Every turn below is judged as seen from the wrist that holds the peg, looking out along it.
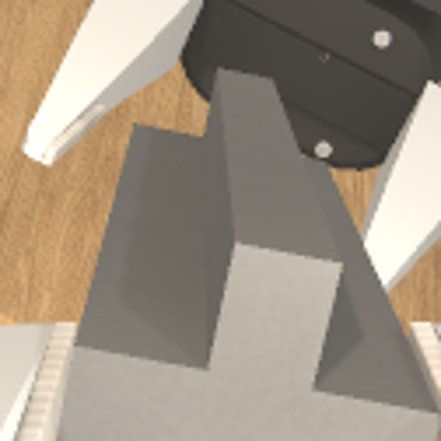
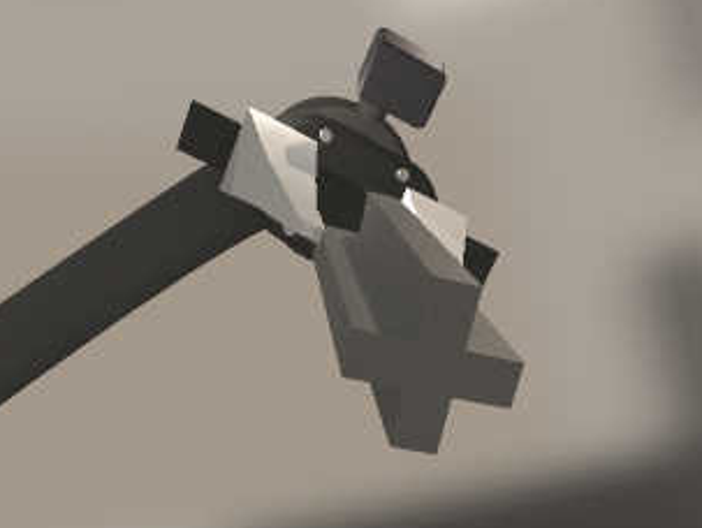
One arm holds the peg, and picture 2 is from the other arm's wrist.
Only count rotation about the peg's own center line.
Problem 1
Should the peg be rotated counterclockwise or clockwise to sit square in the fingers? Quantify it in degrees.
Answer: Counterclockwise, 12°
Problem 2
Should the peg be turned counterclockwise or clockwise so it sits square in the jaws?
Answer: Counterclockwise
